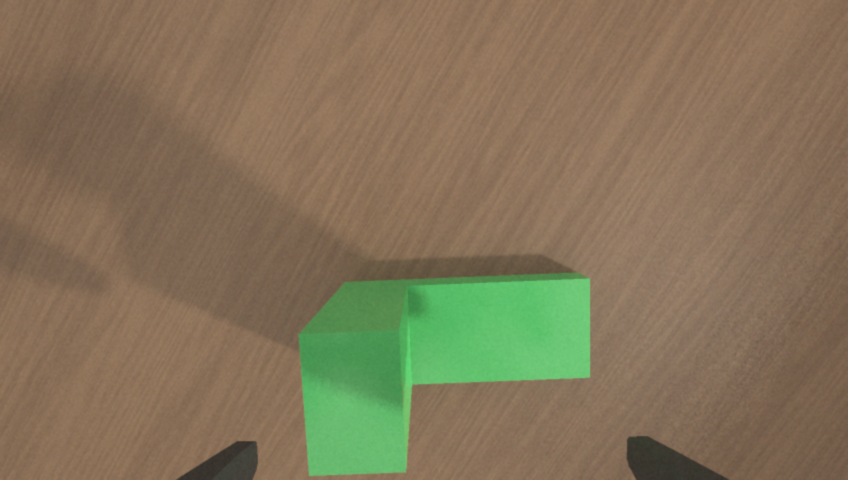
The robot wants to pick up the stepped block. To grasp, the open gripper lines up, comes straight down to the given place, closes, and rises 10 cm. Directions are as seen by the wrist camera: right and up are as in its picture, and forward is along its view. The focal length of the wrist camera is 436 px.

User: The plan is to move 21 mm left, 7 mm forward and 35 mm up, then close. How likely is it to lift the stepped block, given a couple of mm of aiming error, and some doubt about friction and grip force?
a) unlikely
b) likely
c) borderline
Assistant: b

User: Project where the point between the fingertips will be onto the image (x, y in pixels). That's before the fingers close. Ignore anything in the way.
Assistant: [366, 314]

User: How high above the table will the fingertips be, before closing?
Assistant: 44 mm
